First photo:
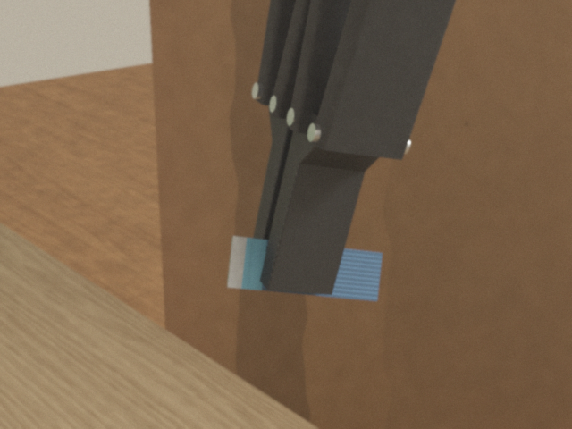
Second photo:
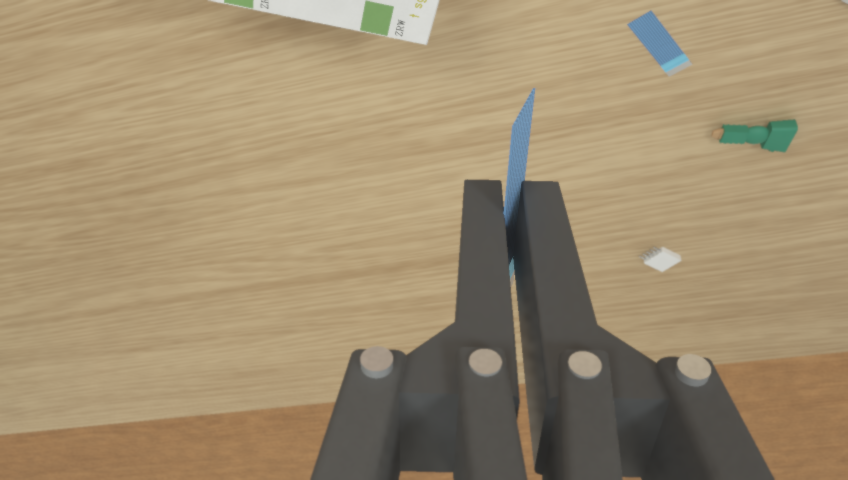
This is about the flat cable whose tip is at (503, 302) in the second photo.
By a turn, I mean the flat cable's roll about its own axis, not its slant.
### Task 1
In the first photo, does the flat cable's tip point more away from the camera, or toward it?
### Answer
toward
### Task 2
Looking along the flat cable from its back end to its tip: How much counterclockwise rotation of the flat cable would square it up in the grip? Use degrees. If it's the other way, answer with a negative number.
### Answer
19
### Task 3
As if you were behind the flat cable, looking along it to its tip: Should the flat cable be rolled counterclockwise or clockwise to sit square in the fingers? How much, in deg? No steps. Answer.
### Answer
counterclockwise, 19°
